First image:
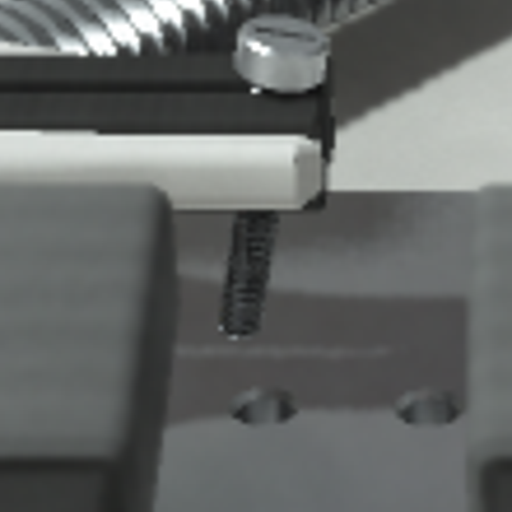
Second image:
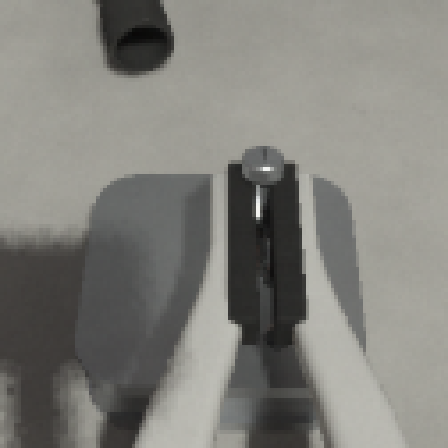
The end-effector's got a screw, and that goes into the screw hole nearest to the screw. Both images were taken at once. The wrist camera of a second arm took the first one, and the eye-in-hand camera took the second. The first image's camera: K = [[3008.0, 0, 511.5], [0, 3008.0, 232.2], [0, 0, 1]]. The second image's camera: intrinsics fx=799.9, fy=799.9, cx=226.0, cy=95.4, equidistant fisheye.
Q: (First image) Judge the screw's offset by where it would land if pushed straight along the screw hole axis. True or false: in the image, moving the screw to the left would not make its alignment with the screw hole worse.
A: False
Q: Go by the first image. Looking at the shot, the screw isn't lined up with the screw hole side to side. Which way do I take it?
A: Right
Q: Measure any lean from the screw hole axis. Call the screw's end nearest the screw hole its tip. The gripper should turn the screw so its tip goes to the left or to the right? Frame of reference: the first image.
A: So the tip goes to the right.
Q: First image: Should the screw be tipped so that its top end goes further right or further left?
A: left
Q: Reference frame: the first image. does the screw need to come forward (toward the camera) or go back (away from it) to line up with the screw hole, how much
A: forward, 3.9 mm
